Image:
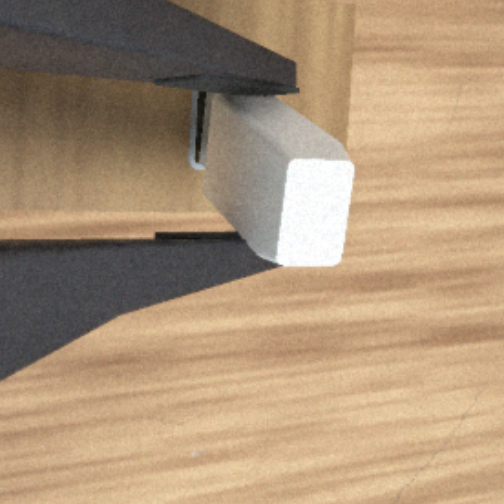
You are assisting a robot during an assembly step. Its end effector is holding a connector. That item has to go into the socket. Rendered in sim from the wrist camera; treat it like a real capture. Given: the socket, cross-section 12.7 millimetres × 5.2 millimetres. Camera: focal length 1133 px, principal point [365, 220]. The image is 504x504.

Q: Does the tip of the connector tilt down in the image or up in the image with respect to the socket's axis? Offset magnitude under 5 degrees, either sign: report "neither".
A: up
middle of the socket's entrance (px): [212, 123]
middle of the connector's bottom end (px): [216, 125]
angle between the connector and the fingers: 63 degrees
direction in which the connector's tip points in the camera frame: [-0.39, -0.31, 0.87]
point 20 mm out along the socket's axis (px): [255, 130]
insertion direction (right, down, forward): [-0.42, -0.13, 0.90]
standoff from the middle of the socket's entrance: 2.2 mm
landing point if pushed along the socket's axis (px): [212, 125]
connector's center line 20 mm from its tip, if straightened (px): [260, 133]
